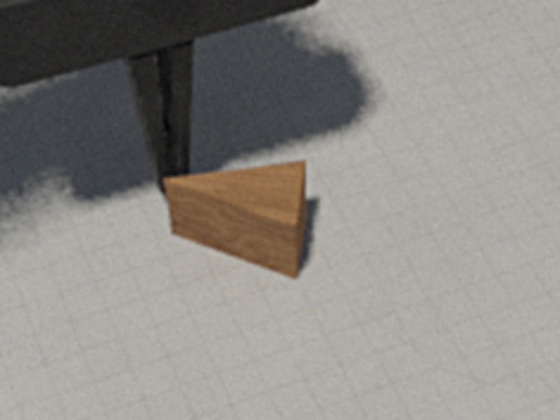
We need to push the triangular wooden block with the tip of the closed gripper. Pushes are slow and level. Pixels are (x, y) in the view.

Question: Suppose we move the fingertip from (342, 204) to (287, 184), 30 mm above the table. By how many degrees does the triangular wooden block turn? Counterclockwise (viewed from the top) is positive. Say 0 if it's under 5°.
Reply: 28
